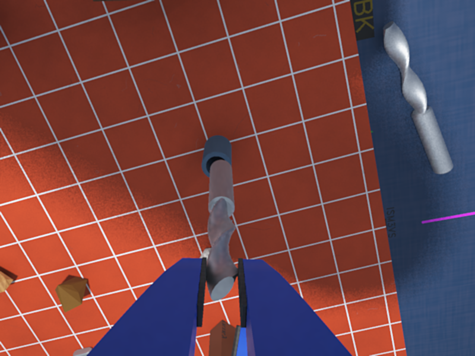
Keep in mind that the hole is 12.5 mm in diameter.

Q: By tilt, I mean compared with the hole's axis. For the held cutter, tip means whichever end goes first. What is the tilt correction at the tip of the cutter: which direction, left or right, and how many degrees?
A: Right, 2°
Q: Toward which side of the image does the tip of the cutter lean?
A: Left
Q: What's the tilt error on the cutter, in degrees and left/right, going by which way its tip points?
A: 2° left
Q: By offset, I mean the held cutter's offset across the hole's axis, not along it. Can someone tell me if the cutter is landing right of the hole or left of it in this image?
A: It's landing right of it.
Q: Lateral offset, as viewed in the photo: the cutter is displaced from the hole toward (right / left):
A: Right
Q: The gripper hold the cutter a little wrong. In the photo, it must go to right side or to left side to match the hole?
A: Left side
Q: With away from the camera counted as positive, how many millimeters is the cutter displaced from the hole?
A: -3 mm
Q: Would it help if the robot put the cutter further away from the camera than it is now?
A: Yes
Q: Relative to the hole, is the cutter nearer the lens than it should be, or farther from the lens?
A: Nearer
